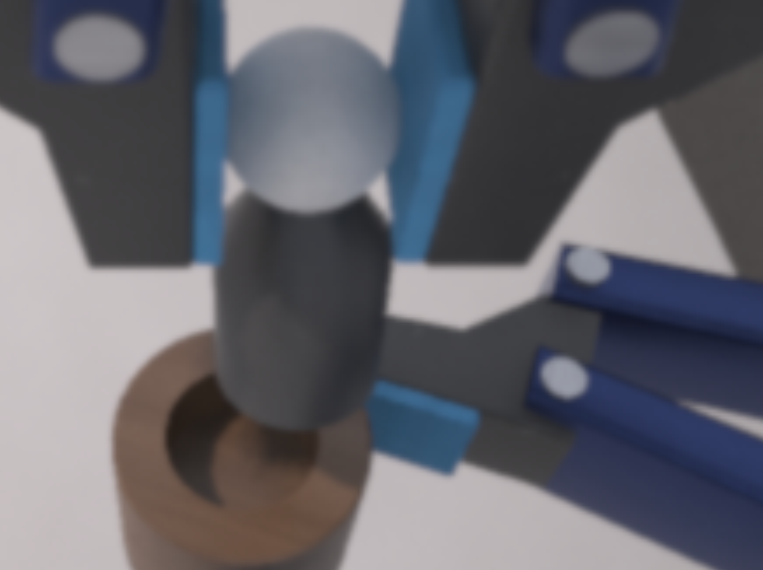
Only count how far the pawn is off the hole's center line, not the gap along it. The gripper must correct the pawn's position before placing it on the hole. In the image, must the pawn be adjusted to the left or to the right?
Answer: To the left
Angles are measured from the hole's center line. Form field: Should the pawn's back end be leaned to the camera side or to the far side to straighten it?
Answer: The back end should be leaned 8.0° to the camera side.
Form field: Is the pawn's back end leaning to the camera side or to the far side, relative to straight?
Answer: The back end leans 8.0° to the far side.
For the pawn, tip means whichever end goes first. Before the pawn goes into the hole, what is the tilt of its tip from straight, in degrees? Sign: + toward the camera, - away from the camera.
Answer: +8.0°
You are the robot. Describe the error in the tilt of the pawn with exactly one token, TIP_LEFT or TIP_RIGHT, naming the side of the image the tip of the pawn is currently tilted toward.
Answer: TIP_RIGHT
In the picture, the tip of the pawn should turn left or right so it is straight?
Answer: left
